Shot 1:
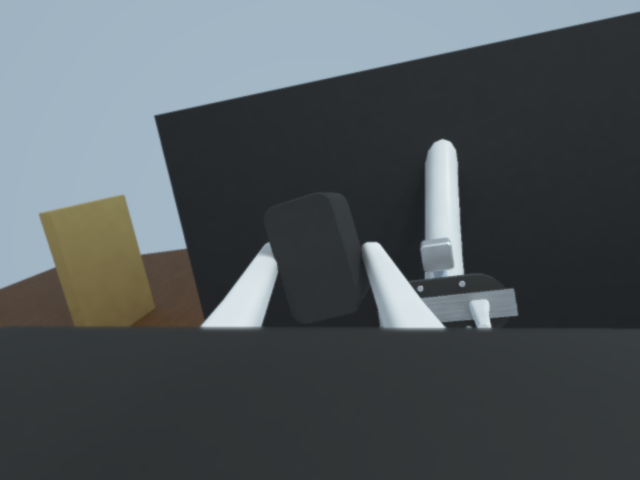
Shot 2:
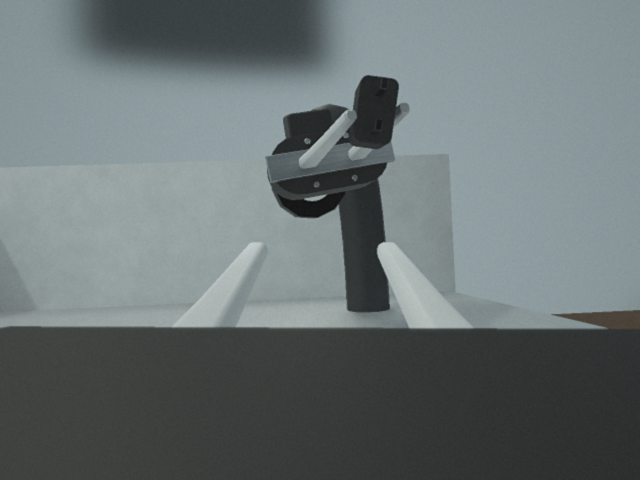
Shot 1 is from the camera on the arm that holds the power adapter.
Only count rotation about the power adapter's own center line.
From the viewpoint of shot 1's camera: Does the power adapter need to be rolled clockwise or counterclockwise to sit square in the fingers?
Clockwise
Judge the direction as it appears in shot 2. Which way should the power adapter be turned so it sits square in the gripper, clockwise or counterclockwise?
Counterclockwise
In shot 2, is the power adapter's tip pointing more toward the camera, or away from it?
Toward
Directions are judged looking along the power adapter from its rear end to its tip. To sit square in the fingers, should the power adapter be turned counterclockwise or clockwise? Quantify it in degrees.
Clockwise, 17.2°
